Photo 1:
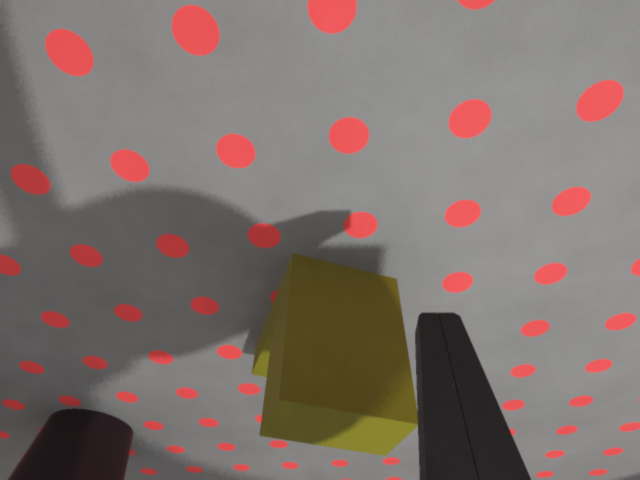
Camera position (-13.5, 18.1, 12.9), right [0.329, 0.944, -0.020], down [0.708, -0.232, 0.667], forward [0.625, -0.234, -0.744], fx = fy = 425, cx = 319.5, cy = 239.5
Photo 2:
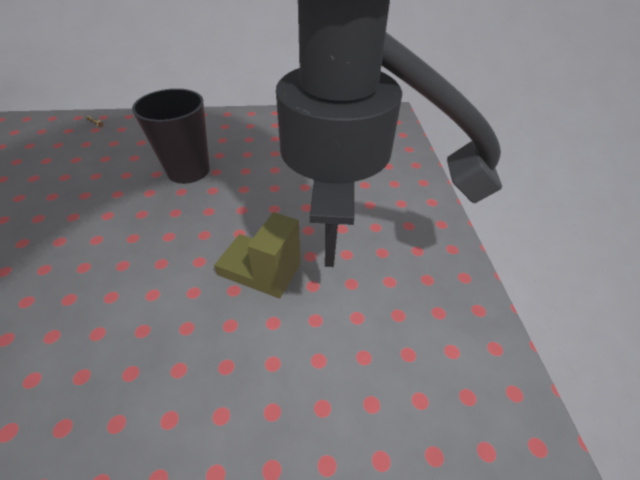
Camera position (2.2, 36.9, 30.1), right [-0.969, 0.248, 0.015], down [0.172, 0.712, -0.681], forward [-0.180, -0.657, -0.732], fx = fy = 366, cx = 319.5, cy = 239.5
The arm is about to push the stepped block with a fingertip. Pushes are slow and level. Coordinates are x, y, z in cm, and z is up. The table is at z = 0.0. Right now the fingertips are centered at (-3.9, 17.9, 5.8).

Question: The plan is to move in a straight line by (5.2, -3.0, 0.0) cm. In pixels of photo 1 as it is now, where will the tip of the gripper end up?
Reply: (375, 420)

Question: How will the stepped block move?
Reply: It slides, and turns clockwise by about 15° (seen from above).

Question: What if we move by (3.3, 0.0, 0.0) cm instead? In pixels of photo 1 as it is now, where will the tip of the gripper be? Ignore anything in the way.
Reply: (452, 382)
